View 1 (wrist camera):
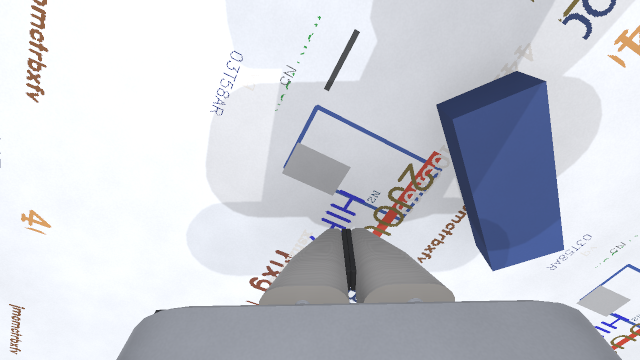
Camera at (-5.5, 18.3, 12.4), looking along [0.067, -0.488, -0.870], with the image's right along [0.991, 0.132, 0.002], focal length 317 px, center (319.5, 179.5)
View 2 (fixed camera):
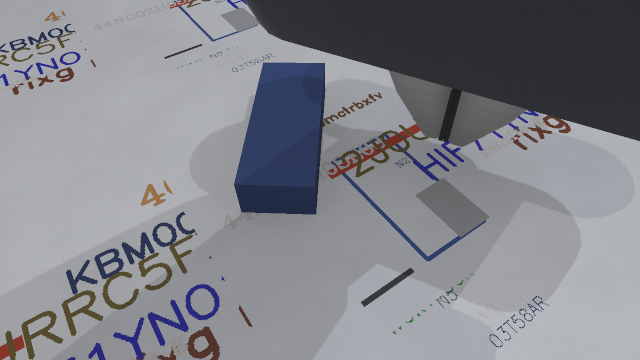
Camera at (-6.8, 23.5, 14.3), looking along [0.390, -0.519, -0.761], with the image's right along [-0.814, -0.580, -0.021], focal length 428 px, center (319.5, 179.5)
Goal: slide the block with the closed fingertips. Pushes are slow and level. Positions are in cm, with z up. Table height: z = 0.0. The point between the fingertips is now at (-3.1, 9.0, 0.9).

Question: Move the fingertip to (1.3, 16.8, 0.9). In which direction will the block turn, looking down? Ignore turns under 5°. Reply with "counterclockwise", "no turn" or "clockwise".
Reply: clockwise

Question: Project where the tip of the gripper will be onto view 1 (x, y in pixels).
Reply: (505, 77)

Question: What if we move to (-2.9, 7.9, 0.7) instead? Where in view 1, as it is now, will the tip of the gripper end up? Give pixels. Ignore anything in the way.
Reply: (343, 252)

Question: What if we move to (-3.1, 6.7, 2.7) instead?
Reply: (339, 303)

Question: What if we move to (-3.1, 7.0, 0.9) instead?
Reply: (338, 268)
